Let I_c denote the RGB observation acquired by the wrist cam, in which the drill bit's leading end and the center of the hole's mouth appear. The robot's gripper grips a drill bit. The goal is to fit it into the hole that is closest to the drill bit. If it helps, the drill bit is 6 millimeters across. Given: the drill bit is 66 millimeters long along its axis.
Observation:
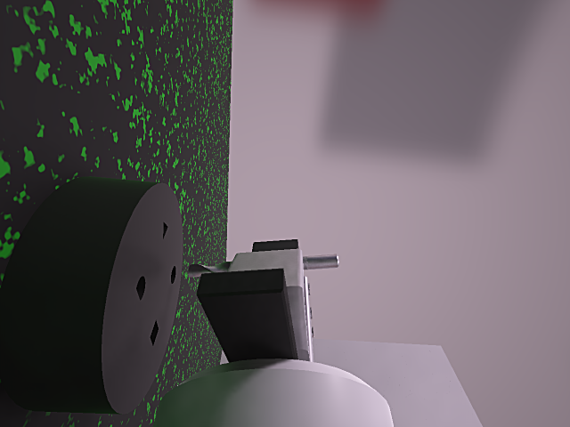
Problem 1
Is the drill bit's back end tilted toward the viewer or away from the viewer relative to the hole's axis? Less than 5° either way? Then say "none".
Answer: Toward
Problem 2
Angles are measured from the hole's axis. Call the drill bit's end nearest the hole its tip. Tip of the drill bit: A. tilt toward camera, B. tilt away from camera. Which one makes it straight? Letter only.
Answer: A
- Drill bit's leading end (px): (189, 270)
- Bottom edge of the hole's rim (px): (172, 284)
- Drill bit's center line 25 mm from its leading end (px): (244, 267)
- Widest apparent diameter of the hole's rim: 18 px
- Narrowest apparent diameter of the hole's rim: 4 px
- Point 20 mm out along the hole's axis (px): (218, 278)
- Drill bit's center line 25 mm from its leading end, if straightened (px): (245, 274)
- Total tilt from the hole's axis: 13°
